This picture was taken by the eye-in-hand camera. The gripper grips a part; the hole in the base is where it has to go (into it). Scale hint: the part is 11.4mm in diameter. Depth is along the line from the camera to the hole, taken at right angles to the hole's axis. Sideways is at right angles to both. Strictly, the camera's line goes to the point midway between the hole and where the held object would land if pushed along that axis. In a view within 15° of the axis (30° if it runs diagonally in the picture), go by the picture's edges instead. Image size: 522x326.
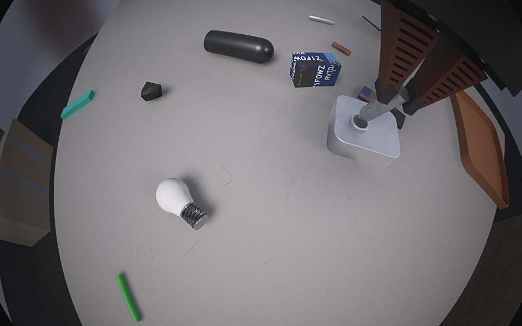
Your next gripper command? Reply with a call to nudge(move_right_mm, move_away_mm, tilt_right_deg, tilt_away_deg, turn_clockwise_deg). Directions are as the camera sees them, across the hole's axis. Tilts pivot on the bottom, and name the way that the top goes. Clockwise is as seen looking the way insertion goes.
nudge(1.5, -0.1, -17, 4, 0)
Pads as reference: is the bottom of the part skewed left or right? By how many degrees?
12° left
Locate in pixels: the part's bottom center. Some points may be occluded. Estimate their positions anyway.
(361, 117)
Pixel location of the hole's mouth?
(360, 121)
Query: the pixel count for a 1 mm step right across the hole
1.3
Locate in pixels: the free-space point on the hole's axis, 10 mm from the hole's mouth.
(365, 113)
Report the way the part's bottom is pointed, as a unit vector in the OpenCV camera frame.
[-0.16, 0.14, 0.98]
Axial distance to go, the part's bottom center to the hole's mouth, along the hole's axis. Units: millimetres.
3.8 mm
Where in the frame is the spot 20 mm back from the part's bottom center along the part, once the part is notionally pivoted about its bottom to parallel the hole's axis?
(372, 100)
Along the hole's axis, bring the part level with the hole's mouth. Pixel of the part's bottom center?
(359, 119)
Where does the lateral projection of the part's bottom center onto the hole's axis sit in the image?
(362, 118)
